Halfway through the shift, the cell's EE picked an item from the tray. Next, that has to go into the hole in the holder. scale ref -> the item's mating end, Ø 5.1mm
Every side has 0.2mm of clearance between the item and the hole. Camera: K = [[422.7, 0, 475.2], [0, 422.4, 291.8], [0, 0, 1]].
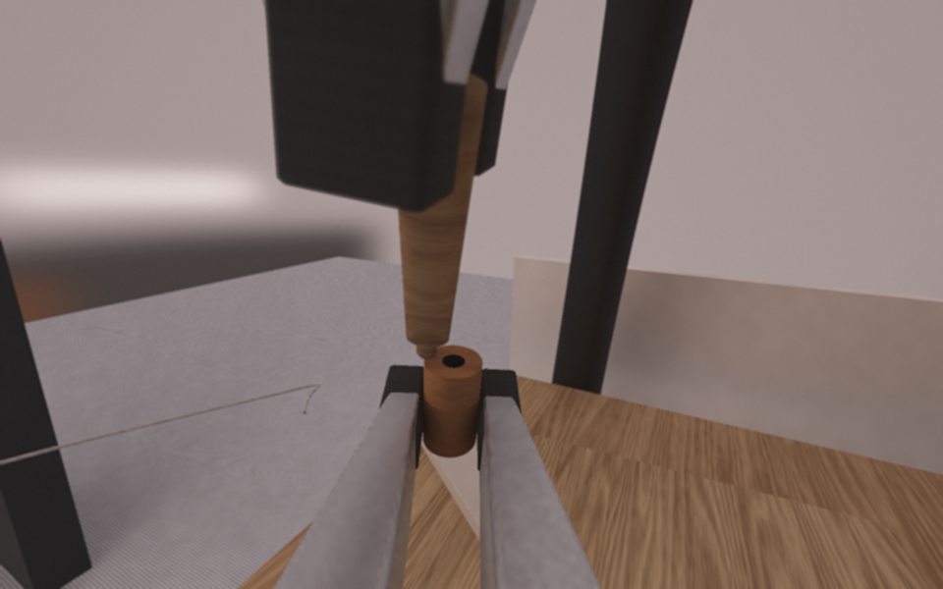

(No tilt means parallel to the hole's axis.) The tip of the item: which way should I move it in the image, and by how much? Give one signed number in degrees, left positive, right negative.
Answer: -2°
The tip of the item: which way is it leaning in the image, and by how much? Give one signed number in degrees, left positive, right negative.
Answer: 2°
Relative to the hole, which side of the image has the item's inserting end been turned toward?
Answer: Left
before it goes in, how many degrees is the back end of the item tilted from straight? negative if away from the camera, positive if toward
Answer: +35°
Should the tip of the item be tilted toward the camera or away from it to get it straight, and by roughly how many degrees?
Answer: Toward the camera, 35°
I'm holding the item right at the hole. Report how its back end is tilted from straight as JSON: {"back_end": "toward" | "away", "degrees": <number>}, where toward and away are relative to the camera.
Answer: {"back_end": "toward", "degrees": 35}
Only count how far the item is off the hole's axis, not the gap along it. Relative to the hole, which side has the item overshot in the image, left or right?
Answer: Left
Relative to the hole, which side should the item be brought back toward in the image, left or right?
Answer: Right
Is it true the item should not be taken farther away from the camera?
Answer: Yes
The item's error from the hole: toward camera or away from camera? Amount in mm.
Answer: Away from camera, 2 mm.
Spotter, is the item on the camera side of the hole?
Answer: No
